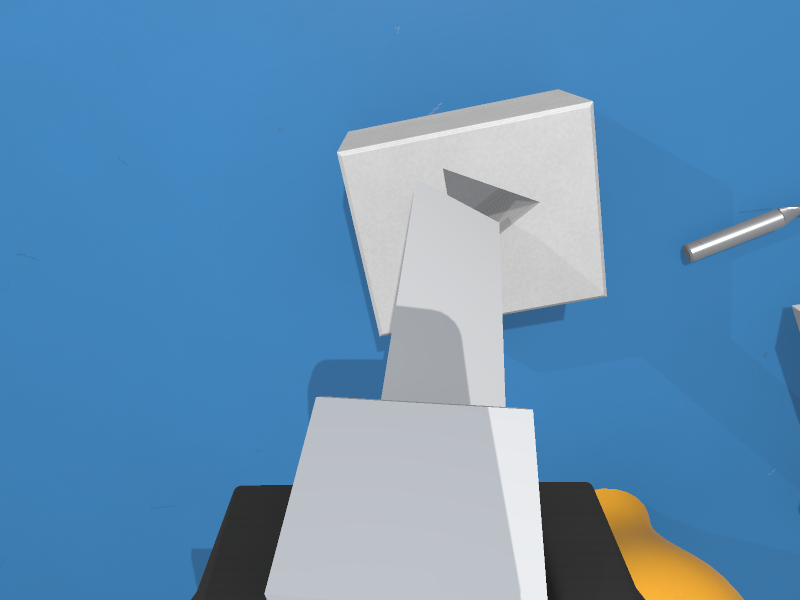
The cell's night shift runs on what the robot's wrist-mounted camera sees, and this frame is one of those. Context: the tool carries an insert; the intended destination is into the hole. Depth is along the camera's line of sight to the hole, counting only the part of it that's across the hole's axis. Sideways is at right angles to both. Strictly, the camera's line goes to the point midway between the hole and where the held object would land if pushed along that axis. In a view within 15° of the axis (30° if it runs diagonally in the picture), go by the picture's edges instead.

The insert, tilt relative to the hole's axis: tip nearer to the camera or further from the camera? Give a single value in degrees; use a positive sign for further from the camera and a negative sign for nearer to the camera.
-15.0
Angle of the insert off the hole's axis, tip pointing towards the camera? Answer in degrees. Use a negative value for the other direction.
+15.0
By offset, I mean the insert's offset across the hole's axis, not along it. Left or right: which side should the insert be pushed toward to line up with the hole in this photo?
right
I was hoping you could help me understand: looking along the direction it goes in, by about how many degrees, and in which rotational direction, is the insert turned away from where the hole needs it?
10.3° clockwise
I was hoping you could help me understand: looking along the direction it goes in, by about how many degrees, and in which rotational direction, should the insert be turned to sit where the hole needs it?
10.3° counterclockwise
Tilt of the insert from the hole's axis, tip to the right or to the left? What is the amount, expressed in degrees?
right, 11.6 degrees
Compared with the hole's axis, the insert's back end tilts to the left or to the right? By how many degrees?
left, 11.6 degrees
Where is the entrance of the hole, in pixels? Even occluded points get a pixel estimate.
(480, 213)
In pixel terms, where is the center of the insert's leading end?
(444, 220)
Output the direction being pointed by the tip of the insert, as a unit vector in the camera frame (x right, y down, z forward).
[0.10, -0.65, 0.75]
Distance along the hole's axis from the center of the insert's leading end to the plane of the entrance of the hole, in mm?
5 mm
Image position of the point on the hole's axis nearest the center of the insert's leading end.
(483, 219)
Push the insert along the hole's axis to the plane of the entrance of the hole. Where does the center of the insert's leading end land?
(442, 214)
